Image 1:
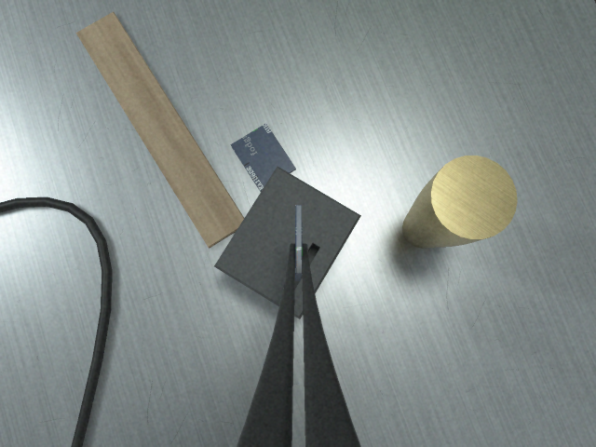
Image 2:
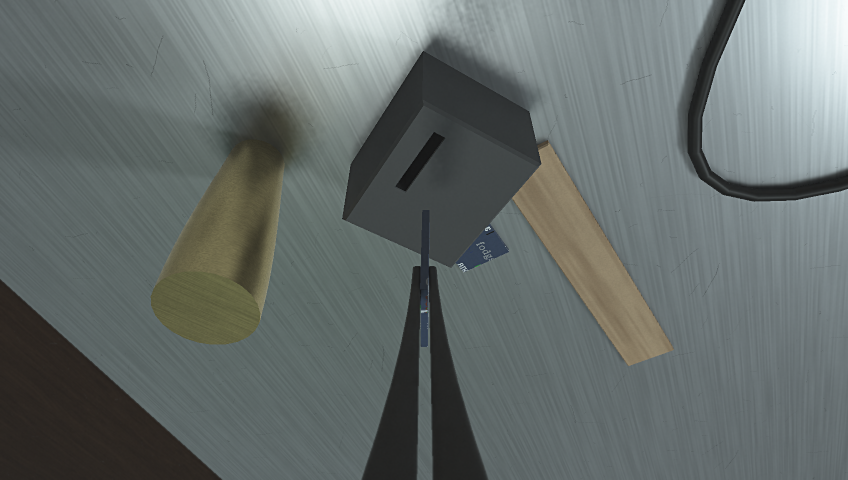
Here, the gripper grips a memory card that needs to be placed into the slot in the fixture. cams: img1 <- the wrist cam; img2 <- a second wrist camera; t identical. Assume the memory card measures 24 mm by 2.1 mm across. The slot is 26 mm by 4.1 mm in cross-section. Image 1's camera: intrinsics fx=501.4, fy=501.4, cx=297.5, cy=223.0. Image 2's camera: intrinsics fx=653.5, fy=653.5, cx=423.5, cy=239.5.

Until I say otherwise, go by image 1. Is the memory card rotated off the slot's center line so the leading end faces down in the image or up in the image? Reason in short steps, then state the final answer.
Leading end at [297, 251]
30 mm back along its center line: [298, 239]
If it were straight, that would be at [297, 242]
The difference has a component of 2.9 px up in the image
At about 2.85 px/mm, that's 2.9 / 2.85 = 1.0 mm
Its rear end leans asin(1.0 / 30) = 2° that way, so its leading end points down in the image
Answer: down
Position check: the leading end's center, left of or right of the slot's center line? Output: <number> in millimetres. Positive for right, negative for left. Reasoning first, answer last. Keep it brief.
Leading end at [297, 251], slot at [302, 268]
Gap along the axis ≈ 34.9 mm
Pushed straight in, it lands at [297, 259]
Its miss has a component of 5.0 px left
Scale that way ≈ 2.11 px/mm
Offset = 5.0 / 2.11 = 2.4 mm
Answer: -2.4
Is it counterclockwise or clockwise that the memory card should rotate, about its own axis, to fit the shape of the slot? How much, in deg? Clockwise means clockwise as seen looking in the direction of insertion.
clockwise, 31°
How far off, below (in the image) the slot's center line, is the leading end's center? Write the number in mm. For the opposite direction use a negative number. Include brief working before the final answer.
Leading end at [297, 251], slot at [302, 268]
Gap along the axis ≈ 34.9 mm
Pushed straight in, it lands at [297, 259]
Its miss has a component of 9.2 px up in the image
Scale that way ≈ 2.11 px/mm
Offset = 9.2 / 2.11 = 4.4 mm
Answer: -4.4
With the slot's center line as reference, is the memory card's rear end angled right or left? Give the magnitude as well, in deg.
right, 1°
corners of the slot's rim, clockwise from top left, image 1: [312, 242], [320, 247], [291, 294], [284, 289]
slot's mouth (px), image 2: [419, 163]
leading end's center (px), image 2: [425, 239]
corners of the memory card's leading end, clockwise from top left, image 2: [422, 209], [429, 209], [429, 267], [422, 266]
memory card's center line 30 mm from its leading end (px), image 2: [424, 314]
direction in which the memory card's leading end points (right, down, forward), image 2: [0.02, -0.68, 0.73]
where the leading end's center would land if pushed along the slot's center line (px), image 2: [426, 173]
